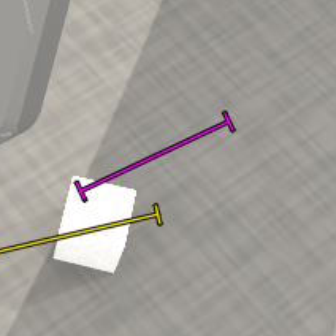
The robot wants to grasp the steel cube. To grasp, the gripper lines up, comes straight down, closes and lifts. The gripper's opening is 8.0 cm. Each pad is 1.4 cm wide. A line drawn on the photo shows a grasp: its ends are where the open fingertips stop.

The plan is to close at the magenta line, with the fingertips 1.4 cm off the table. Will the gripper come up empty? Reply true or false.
true
